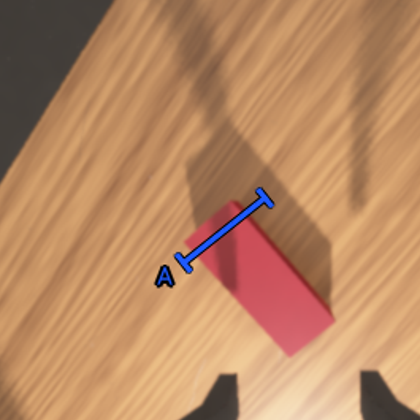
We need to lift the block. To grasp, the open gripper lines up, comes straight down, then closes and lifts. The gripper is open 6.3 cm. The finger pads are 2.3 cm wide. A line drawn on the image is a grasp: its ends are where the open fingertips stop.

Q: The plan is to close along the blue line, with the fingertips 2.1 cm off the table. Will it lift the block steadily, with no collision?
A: Yes
